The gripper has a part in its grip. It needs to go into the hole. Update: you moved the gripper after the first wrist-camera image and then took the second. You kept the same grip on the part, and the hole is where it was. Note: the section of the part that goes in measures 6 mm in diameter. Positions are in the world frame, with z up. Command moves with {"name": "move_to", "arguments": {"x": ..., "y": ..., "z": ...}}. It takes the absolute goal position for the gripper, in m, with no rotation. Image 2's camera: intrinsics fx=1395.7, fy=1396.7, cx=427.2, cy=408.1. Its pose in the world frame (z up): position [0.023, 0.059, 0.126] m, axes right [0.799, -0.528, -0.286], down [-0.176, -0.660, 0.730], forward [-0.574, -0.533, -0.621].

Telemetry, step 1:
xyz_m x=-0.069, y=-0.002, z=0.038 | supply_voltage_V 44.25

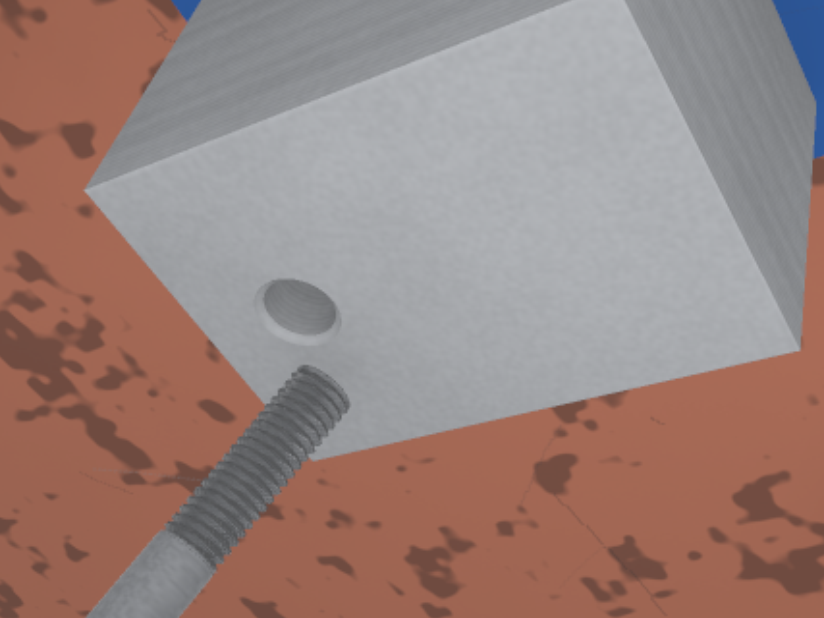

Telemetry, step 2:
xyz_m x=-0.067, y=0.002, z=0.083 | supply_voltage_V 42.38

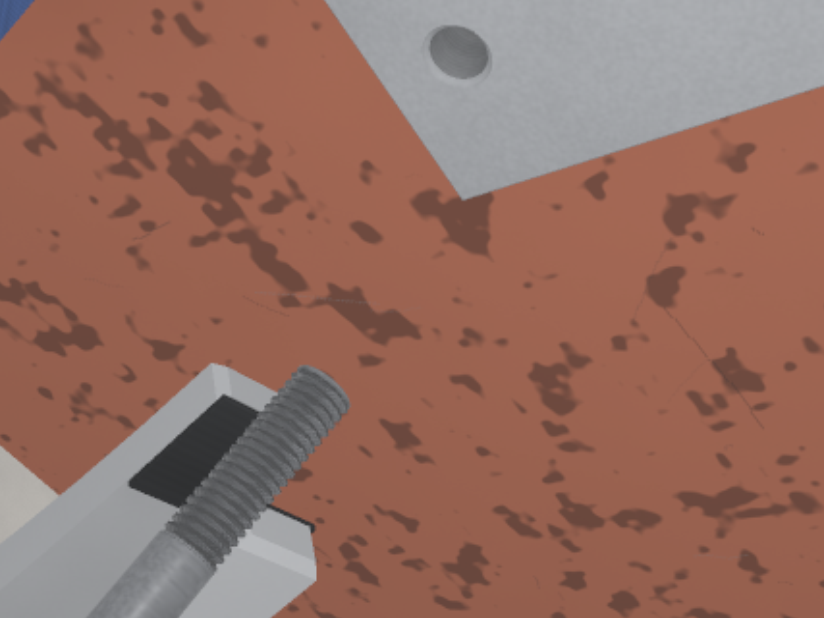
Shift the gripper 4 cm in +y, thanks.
{"name": "move_to", "arguments": {"x": -0.067, "y": 0.042, "z": 0.083}}

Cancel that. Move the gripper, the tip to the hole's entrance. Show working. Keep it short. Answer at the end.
Now at x=-0.067, y=0.002, z=0.083
Move by x=0.000, y=0.002, z=-0.047
x: -0.067 + 0.000 = -0.067
y: 0.002 + 0.002 = 0.004
z: 0.083 - 0.047 = 0.036
Final answer: {"name": "move_to", "arguments": {"x": -0.067, "y": 0.004, "z": 0.036}}
